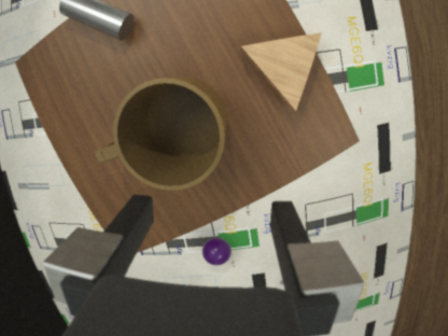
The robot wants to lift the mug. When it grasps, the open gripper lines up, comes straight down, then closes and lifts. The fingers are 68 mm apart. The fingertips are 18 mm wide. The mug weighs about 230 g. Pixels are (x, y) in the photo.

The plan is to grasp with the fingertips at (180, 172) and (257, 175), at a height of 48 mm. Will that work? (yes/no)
no
